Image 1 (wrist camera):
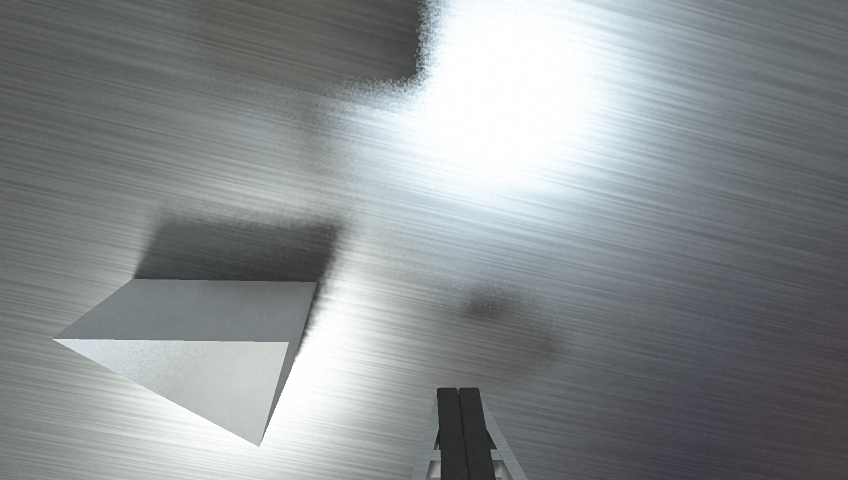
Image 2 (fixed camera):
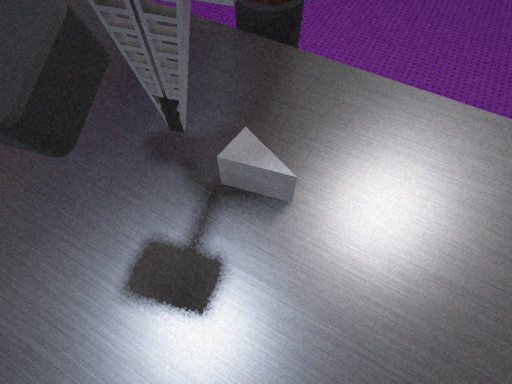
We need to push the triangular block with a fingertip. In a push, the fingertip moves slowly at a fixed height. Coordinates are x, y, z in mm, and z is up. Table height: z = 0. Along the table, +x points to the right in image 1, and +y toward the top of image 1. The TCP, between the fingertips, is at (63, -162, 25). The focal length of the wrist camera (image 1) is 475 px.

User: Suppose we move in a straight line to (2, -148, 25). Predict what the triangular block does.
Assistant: It slides along with almost no turn.
